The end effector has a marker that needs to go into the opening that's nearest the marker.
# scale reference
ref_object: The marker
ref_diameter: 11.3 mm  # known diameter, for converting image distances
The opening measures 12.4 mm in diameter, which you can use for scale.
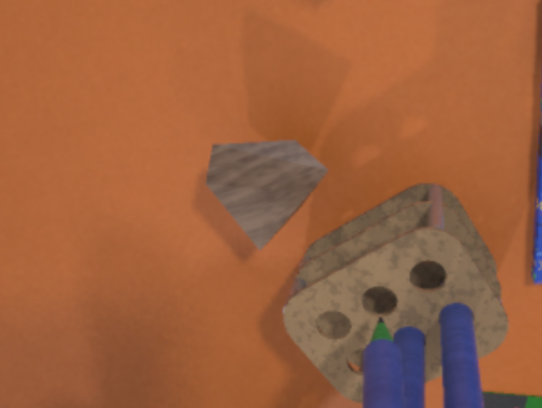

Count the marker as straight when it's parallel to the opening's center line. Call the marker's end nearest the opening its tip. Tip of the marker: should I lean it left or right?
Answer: Right.
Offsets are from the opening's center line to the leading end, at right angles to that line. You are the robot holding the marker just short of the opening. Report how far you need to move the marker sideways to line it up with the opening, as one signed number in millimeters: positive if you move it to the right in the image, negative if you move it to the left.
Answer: -1 mm
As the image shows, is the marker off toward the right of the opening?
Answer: Yes
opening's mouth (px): (379, 301)
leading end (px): (380, 318)
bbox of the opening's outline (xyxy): [361, 286, 397, 316]
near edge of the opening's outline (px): (381, 286)
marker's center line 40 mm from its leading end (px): (383, 401)
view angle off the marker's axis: 34 deg
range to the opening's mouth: 20.4 cm
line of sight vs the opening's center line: 33 deg
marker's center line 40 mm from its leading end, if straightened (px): (371, 401)
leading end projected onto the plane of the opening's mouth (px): (382, 301)
